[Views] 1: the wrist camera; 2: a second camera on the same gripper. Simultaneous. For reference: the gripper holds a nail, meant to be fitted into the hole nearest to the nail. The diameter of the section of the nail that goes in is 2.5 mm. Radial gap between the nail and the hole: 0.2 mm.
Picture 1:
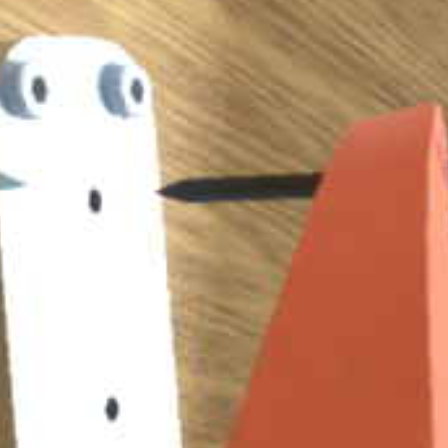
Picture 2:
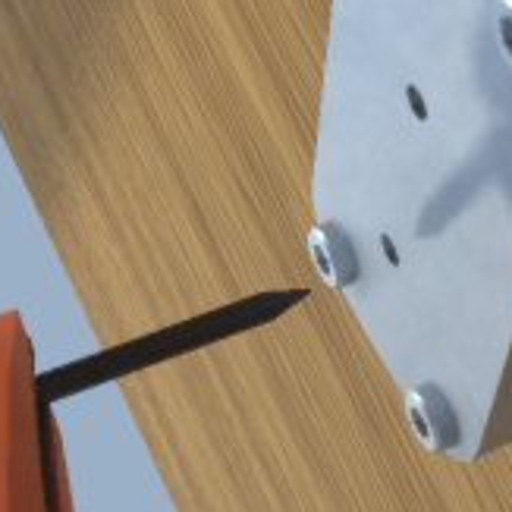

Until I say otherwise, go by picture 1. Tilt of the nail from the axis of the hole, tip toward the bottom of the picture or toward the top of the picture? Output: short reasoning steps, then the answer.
Tip at (153, 192)
10 mm back along its center line: (243, 188)
If it were straight, that would be at (241, 185)
The difference has a component of 3.1 px toward the bottom of the picture
At about 10.24 px/mm, that's 3.1 / 10.24 = 0.3 mm
Its rear end leans asin(0.3 / 10) = 2° that way, so its tip points toward the top of the picture
Answer: Up
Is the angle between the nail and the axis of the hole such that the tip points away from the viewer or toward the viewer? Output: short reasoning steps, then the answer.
If it were straight, the nail would be seen about 58° from end-on
It's seen about 61° from end-on
Its rear end leans 61 - 58 = 3° away from the viewer, so its tip points toward the viewer
Answer: Toward
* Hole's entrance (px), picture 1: (95, 200)
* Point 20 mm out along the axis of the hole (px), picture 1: (268, 187)
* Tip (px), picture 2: (310, 290)
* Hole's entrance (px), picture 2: (389, 250)
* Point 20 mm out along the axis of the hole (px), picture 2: (164, 349)
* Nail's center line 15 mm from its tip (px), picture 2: (136, 354)
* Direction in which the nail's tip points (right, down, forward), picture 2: [0.93, -0.34, 0.11]
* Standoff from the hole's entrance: 7.2 mm
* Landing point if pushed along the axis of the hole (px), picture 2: (390, 255)
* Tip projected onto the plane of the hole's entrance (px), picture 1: (93, 196)
